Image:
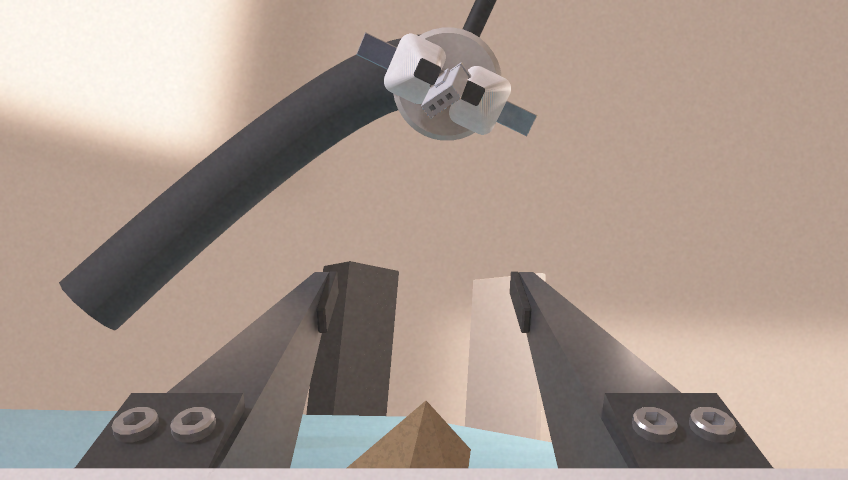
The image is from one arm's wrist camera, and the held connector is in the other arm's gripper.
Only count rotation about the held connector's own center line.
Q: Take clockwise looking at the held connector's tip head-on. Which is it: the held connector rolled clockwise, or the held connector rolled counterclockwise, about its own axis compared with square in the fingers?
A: Clockwise
